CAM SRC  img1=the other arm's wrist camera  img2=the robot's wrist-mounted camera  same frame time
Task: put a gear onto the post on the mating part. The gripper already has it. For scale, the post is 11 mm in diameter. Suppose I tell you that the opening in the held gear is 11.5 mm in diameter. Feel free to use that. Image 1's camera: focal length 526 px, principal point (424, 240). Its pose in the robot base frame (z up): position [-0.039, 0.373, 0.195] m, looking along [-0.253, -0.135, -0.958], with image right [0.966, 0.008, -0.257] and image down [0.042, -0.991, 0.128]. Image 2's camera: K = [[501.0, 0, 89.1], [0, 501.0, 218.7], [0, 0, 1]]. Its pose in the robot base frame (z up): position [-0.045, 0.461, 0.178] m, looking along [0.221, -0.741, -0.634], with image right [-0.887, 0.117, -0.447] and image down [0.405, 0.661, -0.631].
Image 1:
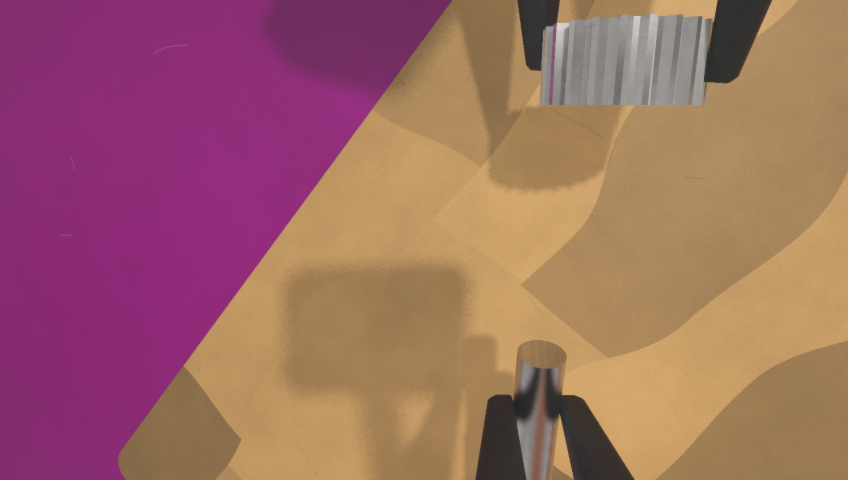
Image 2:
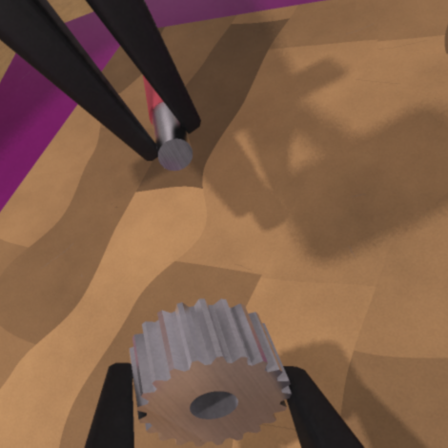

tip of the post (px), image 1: (541, 353)
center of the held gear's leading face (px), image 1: (617, 105)
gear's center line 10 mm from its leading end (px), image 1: (621, 60)
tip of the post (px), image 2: (175, 155)
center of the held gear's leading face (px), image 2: (197, 347)
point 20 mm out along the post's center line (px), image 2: (181, 182)
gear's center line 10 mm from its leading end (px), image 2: (206, 379)
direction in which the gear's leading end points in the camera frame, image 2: [-0.05, -0.60, 0.80]
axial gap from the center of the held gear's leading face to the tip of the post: 51.1 mm
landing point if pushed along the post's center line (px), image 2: (178, 243)
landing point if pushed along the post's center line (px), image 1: (591, 294)

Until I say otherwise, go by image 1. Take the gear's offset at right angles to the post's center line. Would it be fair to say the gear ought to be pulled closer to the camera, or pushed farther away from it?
pulled

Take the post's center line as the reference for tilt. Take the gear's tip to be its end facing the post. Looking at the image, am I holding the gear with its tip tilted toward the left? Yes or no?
No

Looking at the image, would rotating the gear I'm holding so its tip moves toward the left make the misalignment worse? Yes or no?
No

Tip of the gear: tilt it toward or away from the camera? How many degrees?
Away, 8.4°

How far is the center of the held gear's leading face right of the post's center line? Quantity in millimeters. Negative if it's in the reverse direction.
10.1

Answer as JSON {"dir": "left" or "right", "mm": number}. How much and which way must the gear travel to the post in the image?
{"dir": "left", "mm": 10.1}

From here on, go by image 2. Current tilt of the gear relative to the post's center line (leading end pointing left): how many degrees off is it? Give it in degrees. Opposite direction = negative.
3.7

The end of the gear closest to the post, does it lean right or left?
It leans left.
